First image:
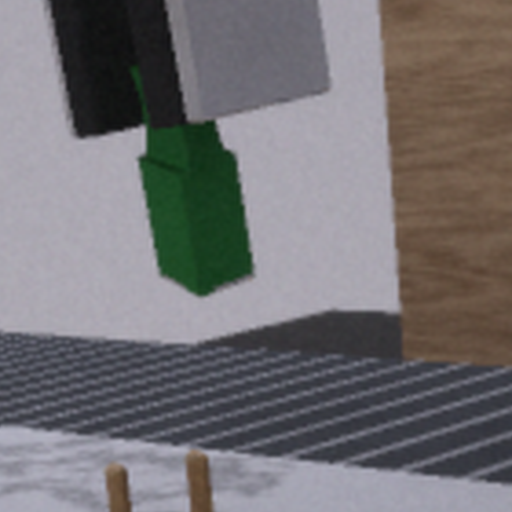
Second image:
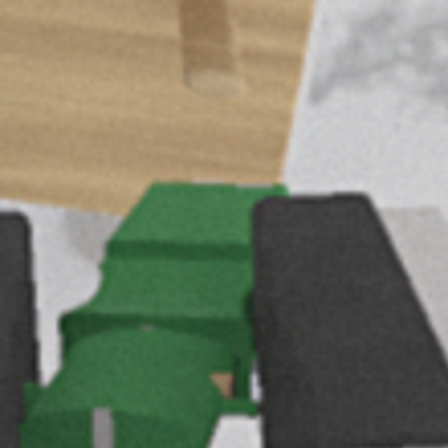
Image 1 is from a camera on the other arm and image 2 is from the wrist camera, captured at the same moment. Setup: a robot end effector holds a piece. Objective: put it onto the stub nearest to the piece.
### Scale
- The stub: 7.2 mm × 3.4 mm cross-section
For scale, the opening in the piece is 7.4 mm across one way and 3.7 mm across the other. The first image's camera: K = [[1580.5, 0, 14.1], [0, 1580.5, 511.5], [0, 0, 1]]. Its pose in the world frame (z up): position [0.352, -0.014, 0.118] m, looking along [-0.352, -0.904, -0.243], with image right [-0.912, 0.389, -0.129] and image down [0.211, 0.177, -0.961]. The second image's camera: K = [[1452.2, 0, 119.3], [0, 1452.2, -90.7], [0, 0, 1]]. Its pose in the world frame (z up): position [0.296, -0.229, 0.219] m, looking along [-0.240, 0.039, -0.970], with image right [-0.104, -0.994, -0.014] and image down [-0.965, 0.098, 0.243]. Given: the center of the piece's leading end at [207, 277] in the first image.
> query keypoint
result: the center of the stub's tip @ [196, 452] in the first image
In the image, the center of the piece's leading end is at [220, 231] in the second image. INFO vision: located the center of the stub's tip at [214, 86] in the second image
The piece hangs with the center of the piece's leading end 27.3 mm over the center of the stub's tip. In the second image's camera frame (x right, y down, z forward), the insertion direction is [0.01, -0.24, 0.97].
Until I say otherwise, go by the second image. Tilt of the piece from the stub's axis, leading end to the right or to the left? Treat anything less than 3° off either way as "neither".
Right
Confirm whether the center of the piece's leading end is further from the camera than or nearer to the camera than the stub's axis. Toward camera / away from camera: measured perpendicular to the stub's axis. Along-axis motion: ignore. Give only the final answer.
Further
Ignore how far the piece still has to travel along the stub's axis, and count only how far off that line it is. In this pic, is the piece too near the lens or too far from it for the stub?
Too far
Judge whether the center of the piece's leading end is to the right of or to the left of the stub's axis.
Left
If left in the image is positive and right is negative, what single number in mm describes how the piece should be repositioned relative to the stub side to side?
-1.3 mm
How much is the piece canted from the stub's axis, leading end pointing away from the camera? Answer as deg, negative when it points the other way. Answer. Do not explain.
11
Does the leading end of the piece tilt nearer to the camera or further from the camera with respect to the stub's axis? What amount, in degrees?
Further, 11°
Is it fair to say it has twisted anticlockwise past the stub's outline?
Yes
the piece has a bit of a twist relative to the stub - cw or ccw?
ccw
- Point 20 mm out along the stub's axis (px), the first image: [183, 328]
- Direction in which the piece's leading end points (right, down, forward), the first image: [0.22, 0.86, 0.47]
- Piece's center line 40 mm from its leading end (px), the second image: [133, 397]
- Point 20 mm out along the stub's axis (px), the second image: [224, 158]
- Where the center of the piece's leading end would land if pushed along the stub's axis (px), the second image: [208, 123]
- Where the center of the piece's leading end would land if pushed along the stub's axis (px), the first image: [224, 448]
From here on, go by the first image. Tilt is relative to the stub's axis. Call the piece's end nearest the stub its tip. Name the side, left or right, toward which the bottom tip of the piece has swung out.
right
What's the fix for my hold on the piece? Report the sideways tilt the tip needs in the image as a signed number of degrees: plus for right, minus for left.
-4°
